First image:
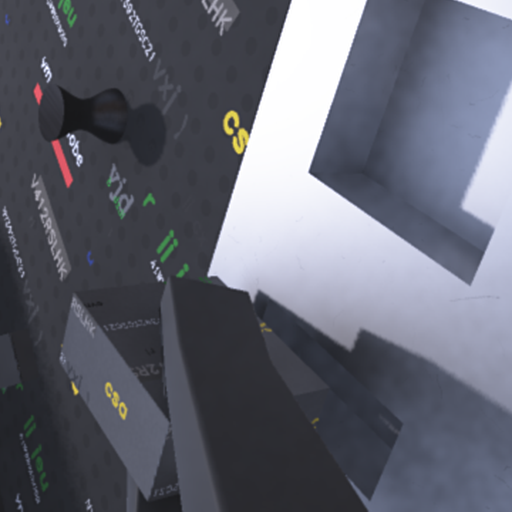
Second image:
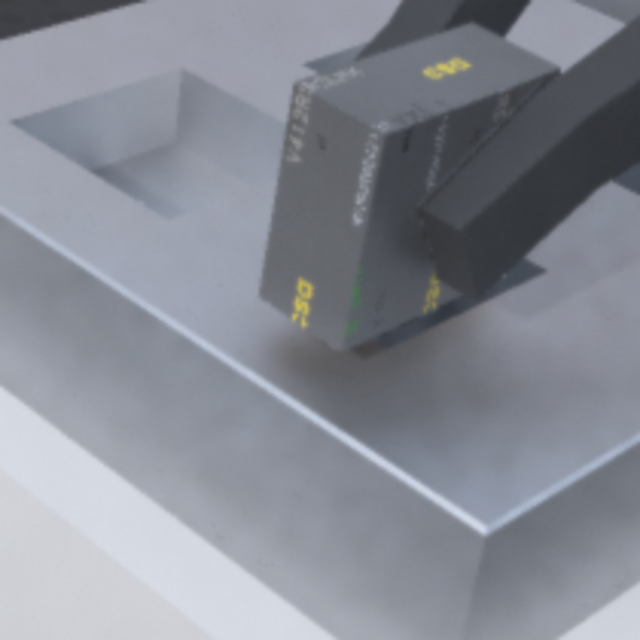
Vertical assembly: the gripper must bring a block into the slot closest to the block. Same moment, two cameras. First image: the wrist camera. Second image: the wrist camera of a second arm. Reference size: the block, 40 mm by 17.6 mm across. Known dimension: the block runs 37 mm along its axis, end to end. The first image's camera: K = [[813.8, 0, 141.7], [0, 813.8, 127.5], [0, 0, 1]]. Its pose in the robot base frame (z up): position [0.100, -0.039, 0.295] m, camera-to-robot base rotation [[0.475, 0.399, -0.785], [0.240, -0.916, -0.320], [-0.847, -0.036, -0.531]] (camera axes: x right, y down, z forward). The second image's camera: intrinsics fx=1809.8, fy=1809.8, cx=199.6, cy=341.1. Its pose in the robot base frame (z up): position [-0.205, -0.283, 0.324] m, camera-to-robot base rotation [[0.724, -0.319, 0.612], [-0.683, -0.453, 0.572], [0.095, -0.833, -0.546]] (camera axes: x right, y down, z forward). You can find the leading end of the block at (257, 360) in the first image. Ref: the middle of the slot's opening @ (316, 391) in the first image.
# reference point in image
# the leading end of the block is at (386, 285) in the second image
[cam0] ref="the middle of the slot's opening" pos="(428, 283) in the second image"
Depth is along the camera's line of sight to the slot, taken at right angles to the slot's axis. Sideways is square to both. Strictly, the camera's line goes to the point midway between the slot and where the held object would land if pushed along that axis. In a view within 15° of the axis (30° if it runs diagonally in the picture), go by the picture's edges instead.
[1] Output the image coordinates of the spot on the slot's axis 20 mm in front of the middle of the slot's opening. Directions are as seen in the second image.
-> (449, 175)
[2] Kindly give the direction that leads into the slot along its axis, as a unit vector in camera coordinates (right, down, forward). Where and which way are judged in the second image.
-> [-0.09, 0.83, 0.55]
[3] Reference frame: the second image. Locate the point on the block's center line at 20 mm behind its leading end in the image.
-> (410, 174)
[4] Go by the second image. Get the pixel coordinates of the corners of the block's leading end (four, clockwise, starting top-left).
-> (258, 297), (426, 224), (508, 273), (341, 353)
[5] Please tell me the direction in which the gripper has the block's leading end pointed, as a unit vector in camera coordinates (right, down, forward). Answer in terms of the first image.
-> [0.86, 0.00, 0.52]
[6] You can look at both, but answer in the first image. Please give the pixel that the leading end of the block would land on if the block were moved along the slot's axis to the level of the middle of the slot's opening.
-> (275, 357)
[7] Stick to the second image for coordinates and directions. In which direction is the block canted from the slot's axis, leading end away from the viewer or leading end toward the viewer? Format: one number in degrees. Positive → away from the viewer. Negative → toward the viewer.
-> 1
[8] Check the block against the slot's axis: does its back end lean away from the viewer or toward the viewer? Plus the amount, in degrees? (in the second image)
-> 1 degree toward
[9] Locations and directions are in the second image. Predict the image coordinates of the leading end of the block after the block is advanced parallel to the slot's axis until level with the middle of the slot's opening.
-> (381, 312)
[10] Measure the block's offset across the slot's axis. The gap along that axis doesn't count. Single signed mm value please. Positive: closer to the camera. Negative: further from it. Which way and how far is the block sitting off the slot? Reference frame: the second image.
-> 11.5
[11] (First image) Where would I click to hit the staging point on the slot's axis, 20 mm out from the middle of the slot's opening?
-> (239, 405)
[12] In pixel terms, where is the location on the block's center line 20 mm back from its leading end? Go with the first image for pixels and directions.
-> (180, 374)
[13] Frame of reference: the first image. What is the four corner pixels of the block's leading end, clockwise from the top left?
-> (217, 275), (330, 387), (304, 458), (199, 338)
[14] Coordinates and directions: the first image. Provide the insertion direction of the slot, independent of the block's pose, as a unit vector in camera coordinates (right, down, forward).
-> [0.85, 0.04, 0.53]
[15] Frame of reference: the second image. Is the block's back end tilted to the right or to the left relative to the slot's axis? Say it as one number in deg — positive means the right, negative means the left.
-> 2
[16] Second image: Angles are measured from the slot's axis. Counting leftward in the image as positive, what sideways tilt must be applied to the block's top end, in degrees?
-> 2°
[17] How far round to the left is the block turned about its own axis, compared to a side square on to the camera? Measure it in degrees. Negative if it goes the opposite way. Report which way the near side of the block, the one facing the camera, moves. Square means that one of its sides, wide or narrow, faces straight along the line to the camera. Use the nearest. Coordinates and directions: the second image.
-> 36
